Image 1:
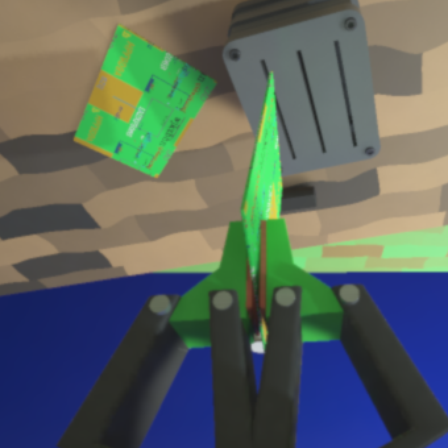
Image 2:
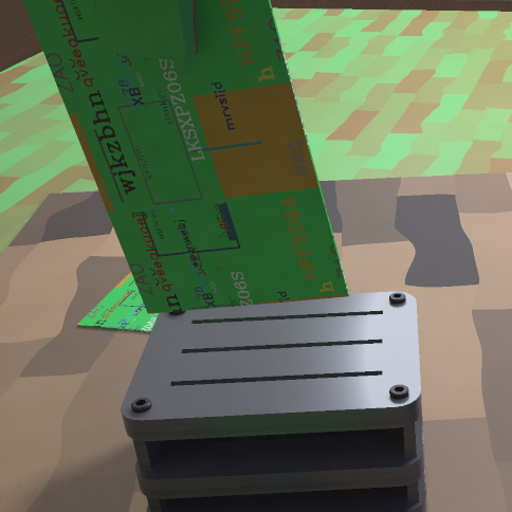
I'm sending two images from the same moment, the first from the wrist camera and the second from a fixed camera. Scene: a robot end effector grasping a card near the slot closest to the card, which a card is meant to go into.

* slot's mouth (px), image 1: (279, 114)
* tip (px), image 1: (276, 134)
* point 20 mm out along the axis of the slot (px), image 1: (279, 140)
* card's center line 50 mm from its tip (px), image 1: (266, 207)
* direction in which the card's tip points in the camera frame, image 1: [0.04, -0.63, 0.78]
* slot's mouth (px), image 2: (276, 378)
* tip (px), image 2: (246, 304)
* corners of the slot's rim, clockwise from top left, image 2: (172, 381), (381, 370), (380, 375), (170, 386)
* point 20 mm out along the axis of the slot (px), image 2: (266, 312)
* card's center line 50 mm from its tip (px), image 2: (182, 114)
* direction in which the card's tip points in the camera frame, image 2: [0.19, 0.84, 0.50]
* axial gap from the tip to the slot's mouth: 22.2 mm
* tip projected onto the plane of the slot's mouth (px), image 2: (257, 378)
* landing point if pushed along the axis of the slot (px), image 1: (277, 105)
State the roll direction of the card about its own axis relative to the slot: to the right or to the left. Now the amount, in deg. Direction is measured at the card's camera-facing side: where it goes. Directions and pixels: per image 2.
left, 12°
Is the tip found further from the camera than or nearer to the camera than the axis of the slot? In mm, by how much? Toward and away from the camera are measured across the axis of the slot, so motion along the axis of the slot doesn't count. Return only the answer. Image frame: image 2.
further, 1.2 mm
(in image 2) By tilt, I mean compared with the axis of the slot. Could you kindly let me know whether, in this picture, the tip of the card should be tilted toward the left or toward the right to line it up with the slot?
The tip should be tilted toward the left.
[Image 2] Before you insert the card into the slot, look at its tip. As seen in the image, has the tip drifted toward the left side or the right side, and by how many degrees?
The right side, 9 degrees
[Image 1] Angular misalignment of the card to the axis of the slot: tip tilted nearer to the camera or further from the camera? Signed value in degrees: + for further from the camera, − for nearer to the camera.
8
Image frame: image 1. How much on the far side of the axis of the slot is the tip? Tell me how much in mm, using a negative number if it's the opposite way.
-4.7
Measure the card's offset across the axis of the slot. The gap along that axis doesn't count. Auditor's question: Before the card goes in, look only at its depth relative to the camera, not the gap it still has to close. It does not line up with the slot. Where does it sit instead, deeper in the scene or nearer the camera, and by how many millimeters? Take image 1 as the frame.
Nearer the camera, 4.7 mm
